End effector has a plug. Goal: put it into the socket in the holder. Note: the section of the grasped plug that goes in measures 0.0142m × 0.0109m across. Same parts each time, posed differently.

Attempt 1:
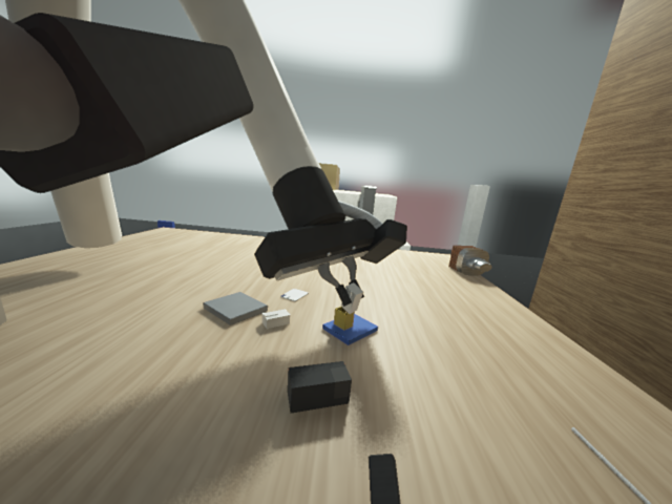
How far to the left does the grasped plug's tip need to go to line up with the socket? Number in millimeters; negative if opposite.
+4
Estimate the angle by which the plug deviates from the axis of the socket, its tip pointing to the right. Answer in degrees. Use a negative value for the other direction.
-9
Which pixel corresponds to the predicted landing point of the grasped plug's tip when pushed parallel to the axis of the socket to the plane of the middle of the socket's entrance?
[348, 311]
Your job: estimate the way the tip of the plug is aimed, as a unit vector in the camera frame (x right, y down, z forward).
[-0.22, 0.83, 0.51]

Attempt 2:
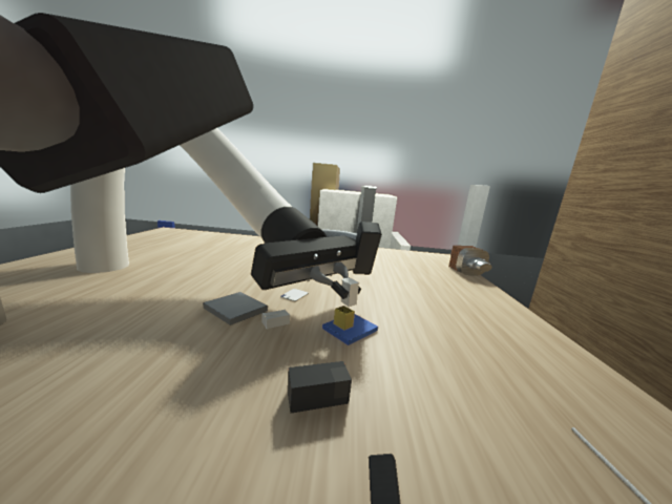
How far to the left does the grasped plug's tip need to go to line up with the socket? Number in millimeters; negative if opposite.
+3
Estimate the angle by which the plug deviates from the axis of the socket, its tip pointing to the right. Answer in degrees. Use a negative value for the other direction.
+1
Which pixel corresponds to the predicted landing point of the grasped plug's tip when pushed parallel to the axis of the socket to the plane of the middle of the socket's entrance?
[348, 308]
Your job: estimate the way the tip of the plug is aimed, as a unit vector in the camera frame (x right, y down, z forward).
[-0.06, 0.95, 0.31]

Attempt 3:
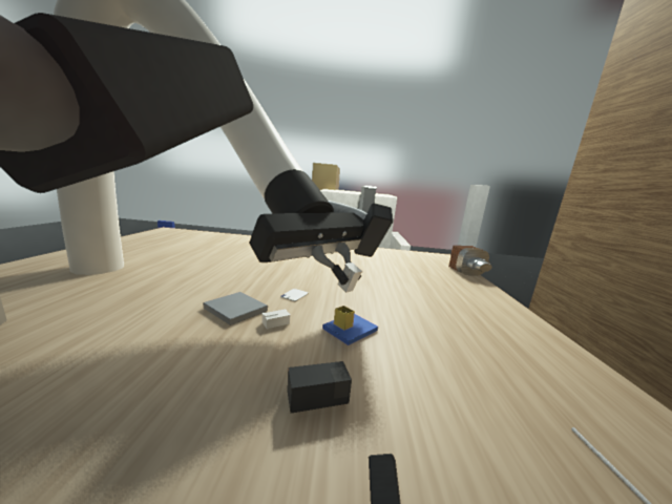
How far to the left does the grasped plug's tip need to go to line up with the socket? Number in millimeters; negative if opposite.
-2
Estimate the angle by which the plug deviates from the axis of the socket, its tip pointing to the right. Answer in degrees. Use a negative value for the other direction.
-15
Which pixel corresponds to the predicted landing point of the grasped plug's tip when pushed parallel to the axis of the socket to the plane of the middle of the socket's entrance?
[342, 309]
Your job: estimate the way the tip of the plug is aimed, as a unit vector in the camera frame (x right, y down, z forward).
[-0.34, 0.83, 0.45]

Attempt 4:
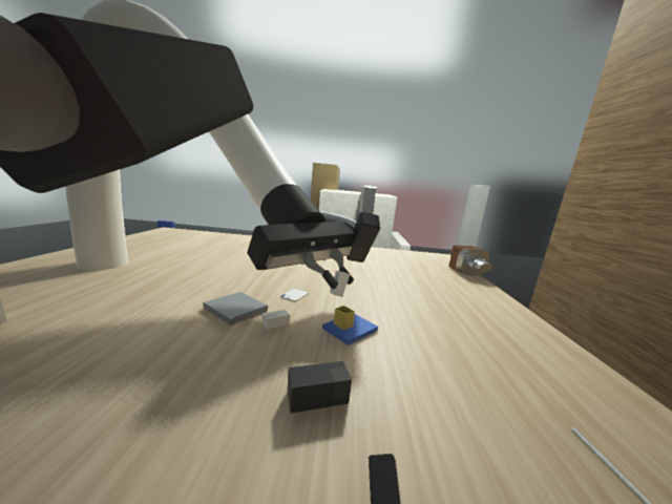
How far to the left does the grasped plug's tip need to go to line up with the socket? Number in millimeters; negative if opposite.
-11
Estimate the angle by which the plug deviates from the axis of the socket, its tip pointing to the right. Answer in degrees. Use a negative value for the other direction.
-11
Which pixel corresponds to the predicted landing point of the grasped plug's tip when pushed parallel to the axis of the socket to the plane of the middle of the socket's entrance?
[335, 304]
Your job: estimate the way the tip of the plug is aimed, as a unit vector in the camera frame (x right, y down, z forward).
[-0.29, 0.96, -0.04]

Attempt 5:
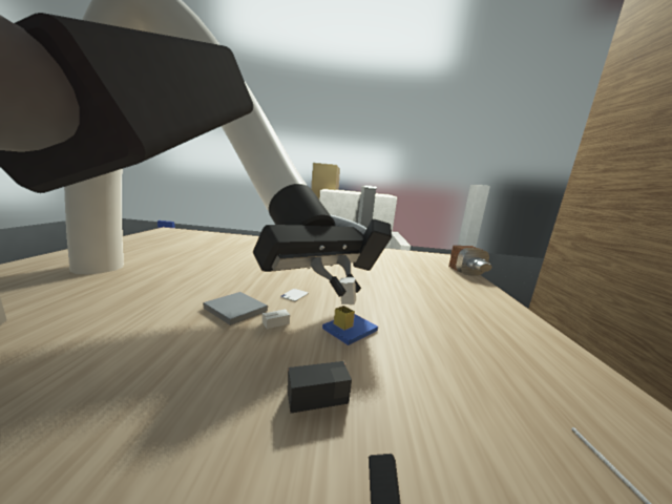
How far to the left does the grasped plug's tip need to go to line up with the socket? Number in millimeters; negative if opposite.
+4
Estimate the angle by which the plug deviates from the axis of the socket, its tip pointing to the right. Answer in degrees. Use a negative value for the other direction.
+10
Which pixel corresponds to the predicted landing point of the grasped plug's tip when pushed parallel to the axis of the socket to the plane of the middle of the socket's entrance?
[348, 308]
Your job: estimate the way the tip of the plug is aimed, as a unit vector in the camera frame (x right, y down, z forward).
[0.09, 0.94, 0.34]

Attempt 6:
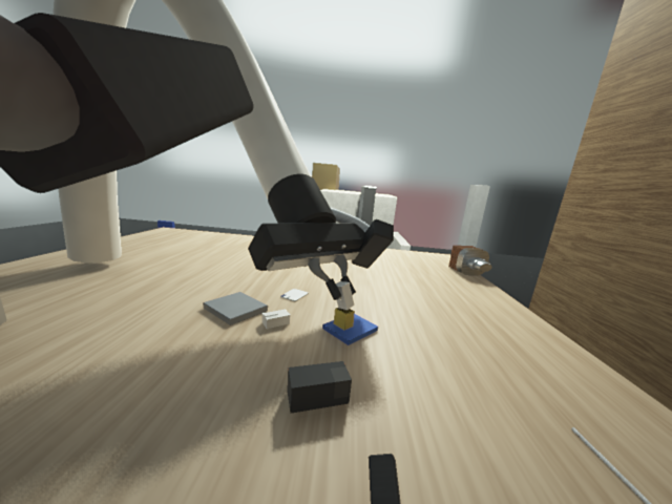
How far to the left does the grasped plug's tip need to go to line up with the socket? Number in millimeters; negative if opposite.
+1
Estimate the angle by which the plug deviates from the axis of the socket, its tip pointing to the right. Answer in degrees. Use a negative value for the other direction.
+19
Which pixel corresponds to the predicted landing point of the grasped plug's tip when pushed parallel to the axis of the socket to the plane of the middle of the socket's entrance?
[346, 310]
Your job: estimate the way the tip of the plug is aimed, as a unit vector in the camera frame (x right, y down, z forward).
[0.24, 0.94, 0.24]

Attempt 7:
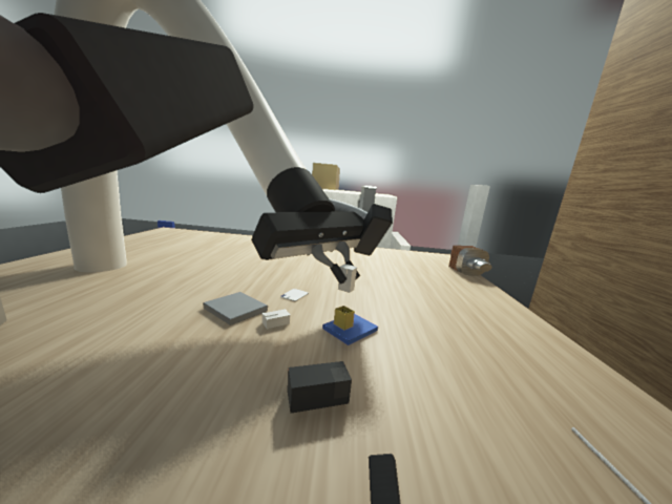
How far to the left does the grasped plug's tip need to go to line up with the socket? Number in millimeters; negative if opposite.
-1
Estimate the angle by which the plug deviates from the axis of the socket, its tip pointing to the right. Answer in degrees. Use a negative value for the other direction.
0
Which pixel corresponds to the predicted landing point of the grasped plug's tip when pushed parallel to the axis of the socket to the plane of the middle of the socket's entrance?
[344, 307]
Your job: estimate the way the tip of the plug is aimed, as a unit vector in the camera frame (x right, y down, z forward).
[-0.09, 0.96, 0.28]

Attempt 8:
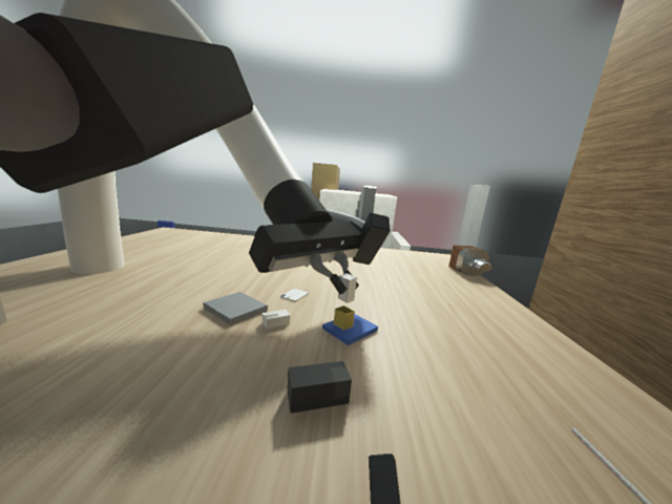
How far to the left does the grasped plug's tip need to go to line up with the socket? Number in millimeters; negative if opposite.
0
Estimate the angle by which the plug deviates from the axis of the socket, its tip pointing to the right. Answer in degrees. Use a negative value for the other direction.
0
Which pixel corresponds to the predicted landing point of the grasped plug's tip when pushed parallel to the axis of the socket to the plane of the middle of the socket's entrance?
[344, 309]
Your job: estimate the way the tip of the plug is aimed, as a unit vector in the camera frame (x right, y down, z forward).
[-0.09, 0.96, 0.28]
